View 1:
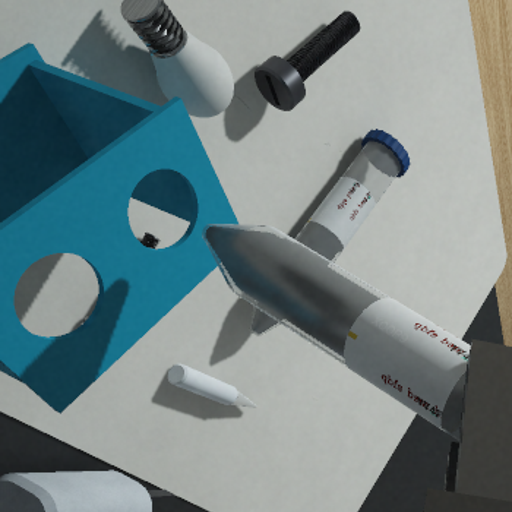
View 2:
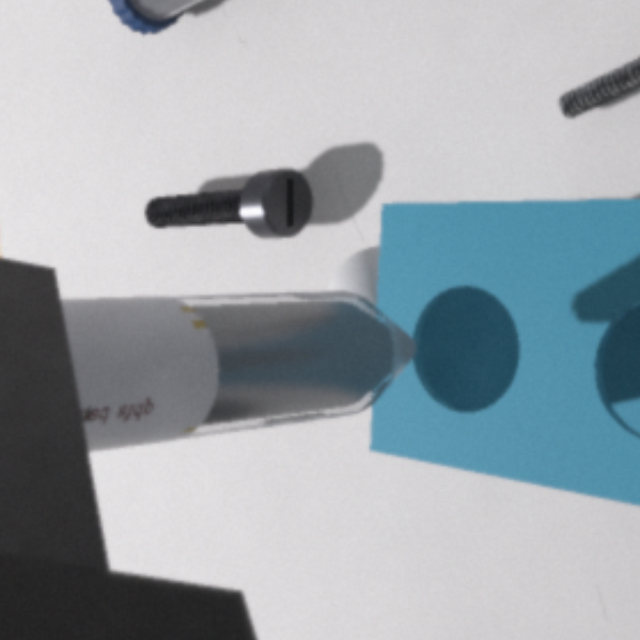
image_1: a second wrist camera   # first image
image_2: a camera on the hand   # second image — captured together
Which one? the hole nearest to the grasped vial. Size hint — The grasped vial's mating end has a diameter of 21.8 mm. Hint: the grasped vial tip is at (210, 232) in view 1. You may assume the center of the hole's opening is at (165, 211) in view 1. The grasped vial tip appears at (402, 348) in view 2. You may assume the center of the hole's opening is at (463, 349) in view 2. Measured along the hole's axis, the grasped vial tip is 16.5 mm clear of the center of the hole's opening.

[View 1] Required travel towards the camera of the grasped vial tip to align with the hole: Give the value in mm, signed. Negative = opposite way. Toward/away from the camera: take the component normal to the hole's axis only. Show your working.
View 1: tip at (210, 232), hole at (165, 211)
View 2: tip at (402, 348), hole at (463, 349)
Let g be the gap along the axis, d the offset away from view 1's camera, and s the offset downward in view 1
s ≈ 0.6 mm
In view 1 it looks 12.1 mm out along the axis: 0.69 g + 0.72 d = 12.1
In view 2 it looks -1.1 mm across the axis (down is positive): -0.9 d - 0.43 s = -1.1
Solving: g = 16.6 mm, d = 0.9 mm
Final answer: 0.9

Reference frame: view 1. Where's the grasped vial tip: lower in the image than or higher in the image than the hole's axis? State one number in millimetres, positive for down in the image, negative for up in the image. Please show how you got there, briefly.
Tip at (210, 232), hole at (165, 211)
Gap along the axis ≈ 16.5 mm
Pushed straight in, it lands at (167, 214)
Its miss has a component of 2.1 px down in the image
Scale that way ≈ 3.42 px/mm
Offset = 2.1 / 3.42 = 0.6 mm
Final answer: 0.6

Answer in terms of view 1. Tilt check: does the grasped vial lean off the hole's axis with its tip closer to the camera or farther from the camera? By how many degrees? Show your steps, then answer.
If it were straight, the grasped vial would be seen about 47° from end-on
It's seen about 44° from end-on
Its back end leans 47 - 44 = 3° closer to the camera, so its tip points farther from the camera
Final answer: Farther, 3°
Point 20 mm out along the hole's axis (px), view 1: (218, 233)
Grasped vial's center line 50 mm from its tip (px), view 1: (337, 312)
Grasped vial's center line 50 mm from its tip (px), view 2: (220, 363)
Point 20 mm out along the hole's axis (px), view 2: (388, 355)
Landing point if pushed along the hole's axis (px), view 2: (463, 343)

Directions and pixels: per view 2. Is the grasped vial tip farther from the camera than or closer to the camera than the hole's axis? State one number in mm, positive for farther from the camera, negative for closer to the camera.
-0.1

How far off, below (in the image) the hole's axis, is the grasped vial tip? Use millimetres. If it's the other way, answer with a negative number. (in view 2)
-1.1

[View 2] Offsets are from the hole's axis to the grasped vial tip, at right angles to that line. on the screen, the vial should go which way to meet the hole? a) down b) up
a
